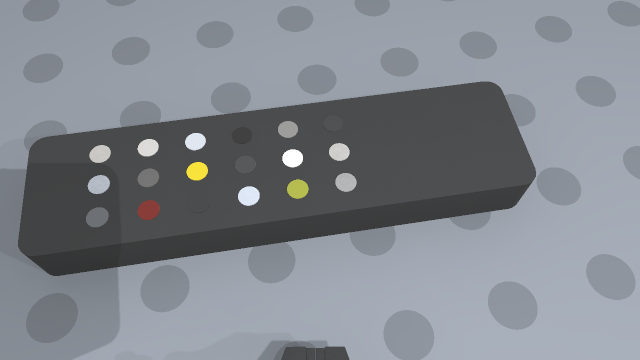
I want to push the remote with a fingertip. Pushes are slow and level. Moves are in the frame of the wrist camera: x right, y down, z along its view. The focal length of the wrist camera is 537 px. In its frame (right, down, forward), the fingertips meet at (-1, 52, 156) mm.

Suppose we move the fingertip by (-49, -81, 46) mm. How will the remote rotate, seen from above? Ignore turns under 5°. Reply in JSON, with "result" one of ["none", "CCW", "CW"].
{"result": "CW"}
